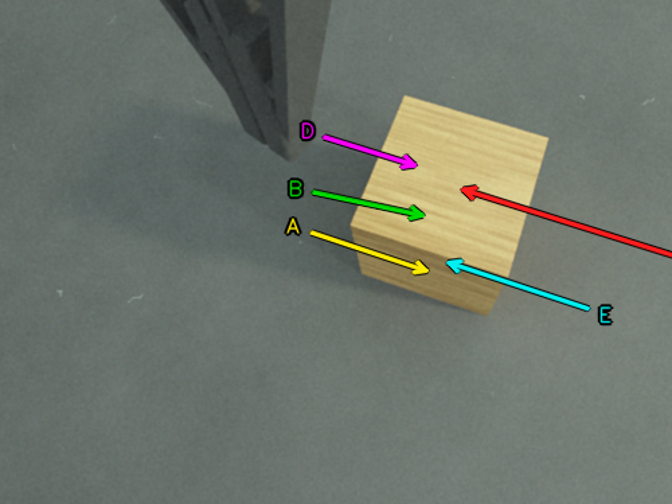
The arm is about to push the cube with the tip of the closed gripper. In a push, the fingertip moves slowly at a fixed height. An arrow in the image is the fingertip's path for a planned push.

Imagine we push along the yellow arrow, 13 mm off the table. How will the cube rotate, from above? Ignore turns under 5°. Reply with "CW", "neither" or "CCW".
CCW
